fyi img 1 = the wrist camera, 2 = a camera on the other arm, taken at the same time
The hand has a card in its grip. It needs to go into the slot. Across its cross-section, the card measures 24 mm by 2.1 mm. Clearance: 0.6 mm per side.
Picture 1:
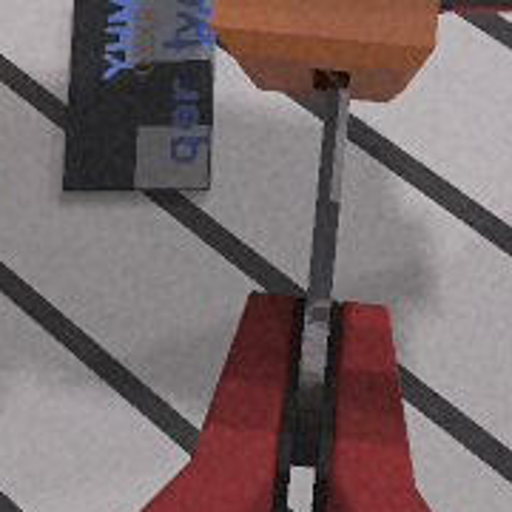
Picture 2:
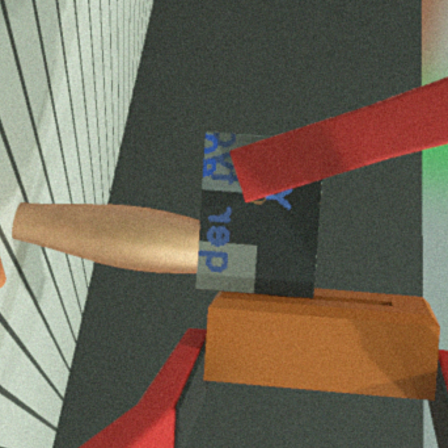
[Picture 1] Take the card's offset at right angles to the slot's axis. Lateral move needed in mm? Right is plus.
-0.8 mm
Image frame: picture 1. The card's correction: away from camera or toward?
Toward the camera.
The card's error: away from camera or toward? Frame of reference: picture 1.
Away from the camera.
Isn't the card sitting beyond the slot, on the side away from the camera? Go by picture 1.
Yes
